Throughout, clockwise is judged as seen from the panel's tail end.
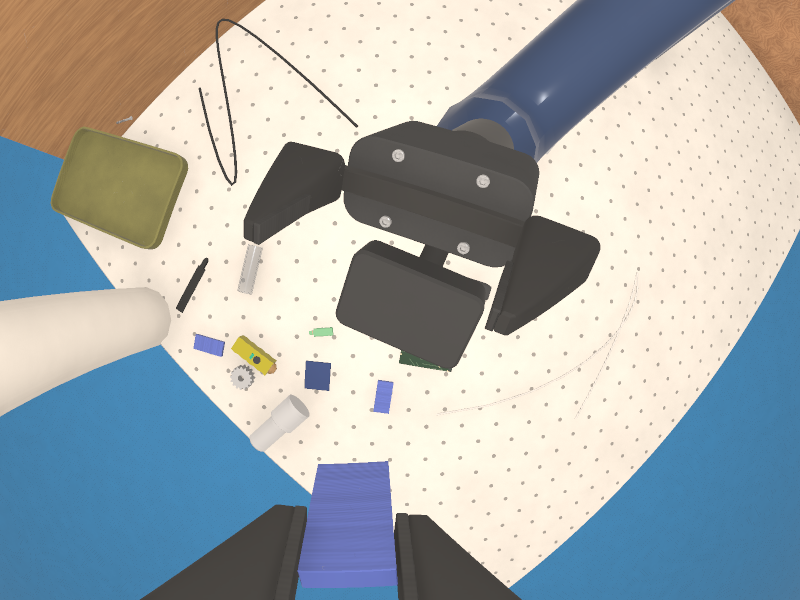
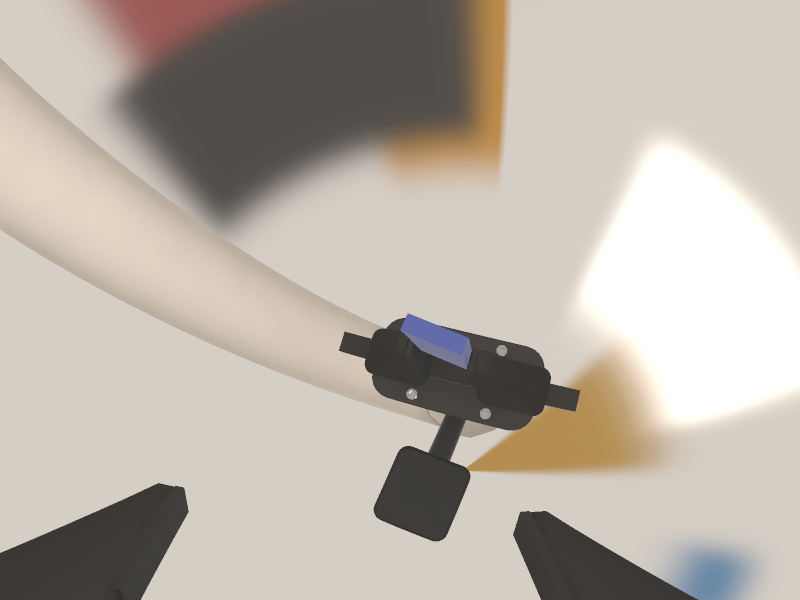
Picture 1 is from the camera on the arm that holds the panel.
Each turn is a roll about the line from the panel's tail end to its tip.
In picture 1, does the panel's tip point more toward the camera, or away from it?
Away
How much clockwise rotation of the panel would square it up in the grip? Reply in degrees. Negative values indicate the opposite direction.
8
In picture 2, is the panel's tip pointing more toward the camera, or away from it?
Toward
